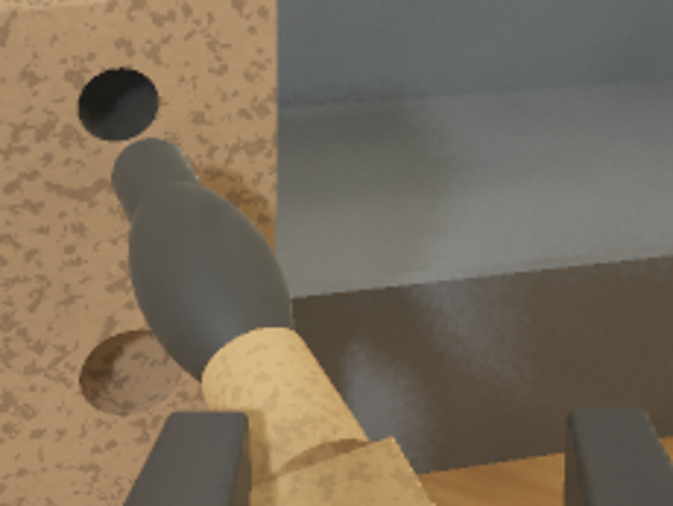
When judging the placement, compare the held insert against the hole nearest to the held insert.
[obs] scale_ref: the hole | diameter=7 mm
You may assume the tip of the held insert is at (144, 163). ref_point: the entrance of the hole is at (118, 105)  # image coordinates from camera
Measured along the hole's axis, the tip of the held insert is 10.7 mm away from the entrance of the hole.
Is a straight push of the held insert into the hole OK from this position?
Not yet. Swing the held insert's back end 3.1 deg left and 13.7 deg towards the camera, pivoting on its tip. Then push it straight in.
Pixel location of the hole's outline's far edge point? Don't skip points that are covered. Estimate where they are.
(132, 137)
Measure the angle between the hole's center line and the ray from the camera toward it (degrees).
27.6 deg
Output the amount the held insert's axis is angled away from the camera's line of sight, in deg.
43.9 deg
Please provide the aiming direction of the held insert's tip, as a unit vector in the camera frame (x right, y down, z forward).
[-0.46, -0.59, 0.66]
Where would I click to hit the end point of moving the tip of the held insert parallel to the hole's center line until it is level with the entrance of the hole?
(118, 105)
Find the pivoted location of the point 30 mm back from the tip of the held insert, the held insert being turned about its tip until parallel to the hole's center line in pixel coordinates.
(242, 388)
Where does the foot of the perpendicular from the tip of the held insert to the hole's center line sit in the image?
(143, 163)
